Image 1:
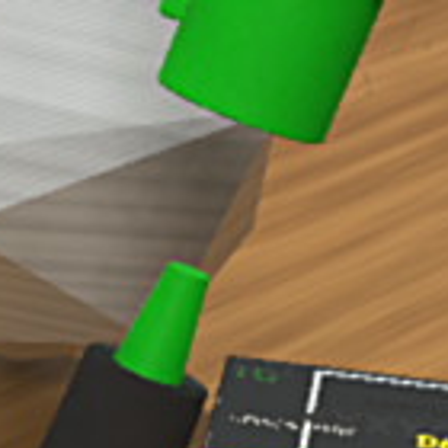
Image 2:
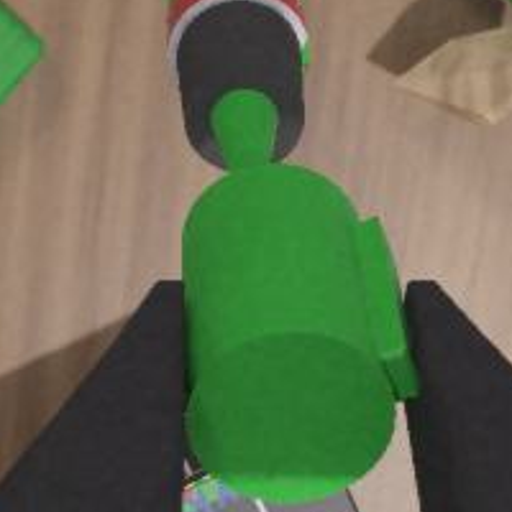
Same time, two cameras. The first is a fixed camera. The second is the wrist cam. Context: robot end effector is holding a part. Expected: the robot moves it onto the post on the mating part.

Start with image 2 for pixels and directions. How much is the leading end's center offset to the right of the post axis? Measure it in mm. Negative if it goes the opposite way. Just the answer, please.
2
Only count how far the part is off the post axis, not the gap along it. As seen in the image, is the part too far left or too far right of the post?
Too far right
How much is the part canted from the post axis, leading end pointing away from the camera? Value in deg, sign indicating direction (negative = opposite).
0.2
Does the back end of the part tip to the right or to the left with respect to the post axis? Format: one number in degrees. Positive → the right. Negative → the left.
0.1
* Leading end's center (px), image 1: (239, 111)
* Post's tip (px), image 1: (189, 270)
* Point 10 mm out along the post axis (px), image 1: (228, 177)
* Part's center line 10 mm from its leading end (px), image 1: (279, 14)
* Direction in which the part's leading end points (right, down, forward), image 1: [-0.33, 0.86, 0.38]
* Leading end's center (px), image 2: (271, 241)
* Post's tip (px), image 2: (248, 165)
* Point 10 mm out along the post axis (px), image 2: (252, 211)
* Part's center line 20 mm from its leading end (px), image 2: (283, 353)
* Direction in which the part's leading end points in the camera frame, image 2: [-0.02, -0.55, 0.84]
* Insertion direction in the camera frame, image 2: [-0.02, -0.55, 0.84]
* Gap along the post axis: 16 mm
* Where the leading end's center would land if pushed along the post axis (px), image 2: (263, 164)
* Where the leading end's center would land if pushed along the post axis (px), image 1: (175, 264)
